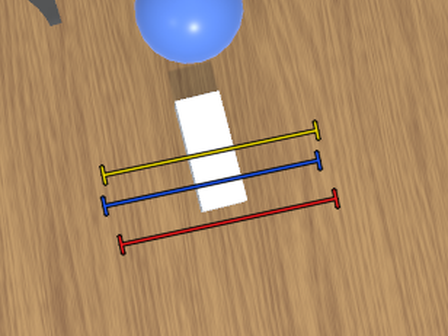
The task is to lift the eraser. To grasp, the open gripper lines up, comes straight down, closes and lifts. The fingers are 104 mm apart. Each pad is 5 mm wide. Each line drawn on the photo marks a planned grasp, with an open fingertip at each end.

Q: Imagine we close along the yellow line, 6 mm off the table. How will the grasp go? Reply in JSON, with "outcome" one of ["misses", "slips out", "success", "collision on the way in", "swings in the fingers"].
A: {"outcome": "success"}
